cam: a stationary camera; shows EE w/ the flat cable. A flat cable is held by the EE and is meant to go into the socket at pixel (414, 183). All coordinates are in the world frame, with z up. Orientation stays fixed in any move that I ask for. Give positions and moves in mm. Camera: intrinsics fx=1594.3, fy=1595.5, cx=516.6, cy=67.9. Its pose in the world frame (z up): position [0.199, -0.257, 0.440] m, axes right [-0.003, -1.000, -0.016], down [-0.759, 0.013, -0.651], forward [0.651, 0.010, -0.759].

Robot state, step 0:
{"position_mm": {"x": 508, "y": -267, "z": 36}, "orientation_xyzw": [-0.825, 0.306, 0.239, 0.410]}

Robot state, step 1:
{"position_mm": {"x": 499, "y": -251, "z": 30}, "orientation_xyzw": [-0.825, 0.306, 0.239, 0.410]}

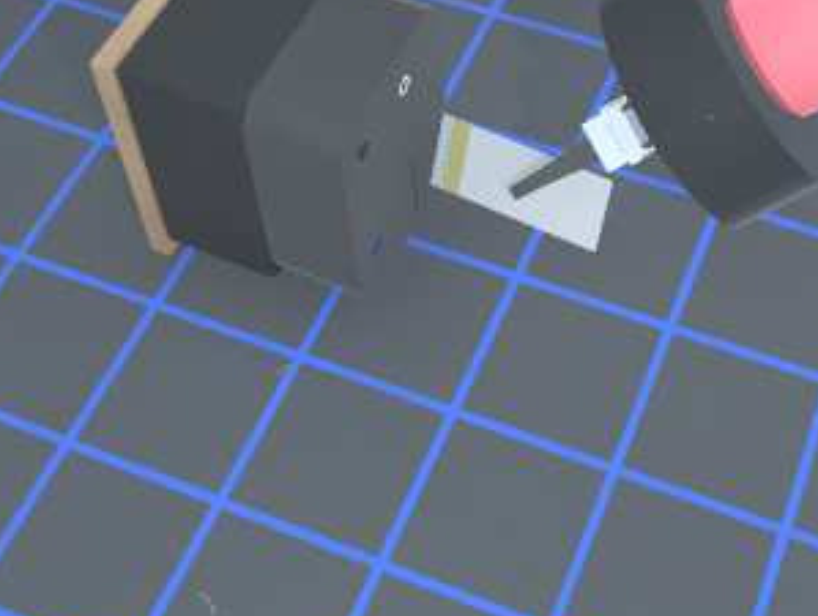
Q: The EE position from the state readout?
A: {"x": 499, "y": -251, "z": 30}
